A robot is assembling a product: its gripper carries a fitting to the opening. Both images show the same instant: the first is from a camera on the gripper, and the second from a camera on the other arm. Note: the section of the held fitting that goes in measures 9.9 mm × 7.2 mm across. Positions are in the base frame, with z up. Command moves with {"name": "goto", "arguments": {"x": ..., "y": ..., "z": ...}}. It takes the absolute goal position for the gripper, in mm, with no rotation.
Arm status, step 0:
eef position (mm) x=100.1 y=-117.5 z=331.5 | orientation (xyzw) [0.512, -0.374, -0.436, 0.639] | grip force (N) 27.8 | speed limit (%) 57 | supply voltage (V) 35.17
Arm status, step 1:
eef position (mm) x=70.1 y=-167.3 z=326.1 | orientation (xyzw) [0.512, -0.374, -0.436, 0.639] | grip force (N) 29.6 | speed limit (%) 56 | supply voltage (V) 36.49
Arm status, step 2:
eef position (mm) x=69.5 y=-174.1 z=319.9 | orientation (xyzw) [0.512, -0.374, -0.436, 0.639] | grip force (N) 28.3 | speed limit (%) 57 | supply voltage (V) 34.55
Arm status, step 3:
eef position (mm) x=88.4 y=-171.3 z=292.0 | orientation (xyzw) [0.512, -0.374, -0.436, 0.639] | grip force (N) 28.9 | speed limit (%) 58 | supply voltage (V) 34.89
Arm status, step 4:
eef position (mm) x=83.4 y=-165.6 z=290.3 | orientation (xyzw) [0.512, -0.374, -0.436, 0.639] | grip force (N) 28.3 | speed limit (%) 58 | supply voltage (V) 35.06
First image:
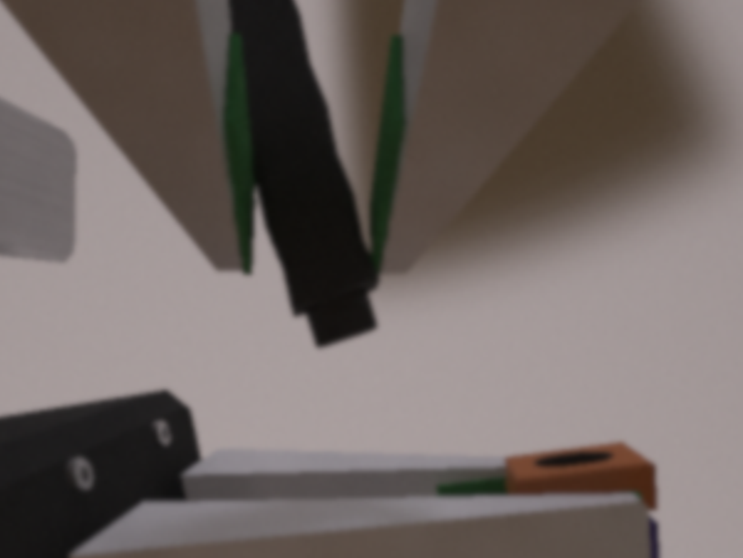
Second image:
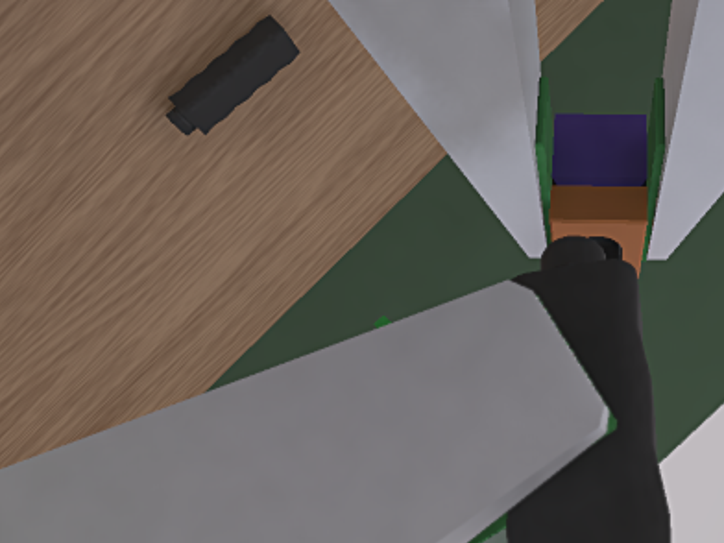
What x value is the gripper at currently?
83.4

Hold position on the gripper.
{"name": "goto", "arguments": {"x": 83.4, "y": -165.6, "z": 290.3}}
